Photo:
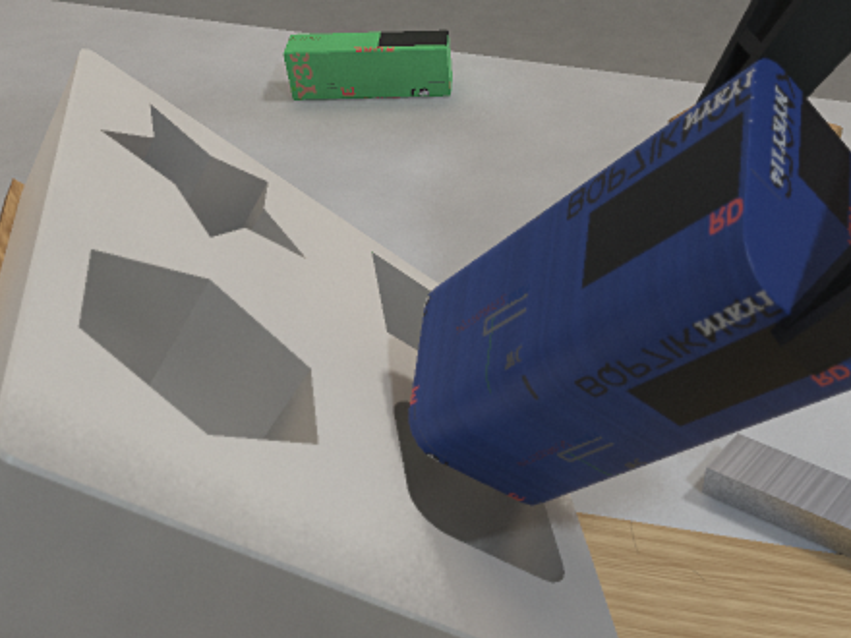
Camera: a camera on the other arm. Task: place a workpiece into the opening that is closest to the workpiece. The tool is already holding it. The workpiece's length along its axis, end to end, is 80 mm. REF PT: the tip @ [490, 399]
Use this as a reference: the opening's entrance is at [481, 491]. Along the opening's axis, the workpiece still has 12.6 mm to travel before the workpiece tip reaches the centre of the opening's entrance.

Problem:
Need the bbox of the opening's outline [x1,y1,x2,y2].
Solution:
[389, 388, 571, 593]

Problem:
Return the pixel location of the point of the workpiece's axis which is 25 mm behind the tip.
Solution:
[571, 357]

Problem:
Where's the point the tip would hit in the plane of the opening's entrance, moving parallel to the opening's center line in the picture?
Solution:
[456, 440]

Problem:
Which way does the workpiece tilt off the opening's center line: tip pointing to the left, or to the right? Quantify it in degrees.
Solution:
Left, 16°

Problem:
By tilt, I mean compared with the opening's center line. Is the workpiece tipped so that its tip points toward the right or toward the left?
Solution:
Its tip points toward the left.

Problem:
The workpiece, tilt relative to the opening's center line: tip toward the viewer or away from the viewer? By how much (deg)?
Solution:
Away, 25°

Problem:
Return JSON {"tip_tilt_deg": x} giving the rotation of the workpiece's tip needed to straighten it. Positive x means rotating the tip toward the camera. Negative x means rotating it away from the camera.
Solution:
{"tip_tilt_deg": 25}

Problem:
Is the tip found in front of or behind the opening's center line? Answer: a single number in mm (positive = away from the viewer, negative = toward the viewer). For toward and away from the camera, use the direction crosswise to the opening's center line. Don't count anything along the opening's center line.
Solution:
10.8

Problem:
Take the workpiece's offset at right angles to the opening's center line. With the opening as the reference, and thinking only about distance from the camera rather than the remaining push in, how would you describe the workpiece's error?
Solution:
Further from the camera than the target
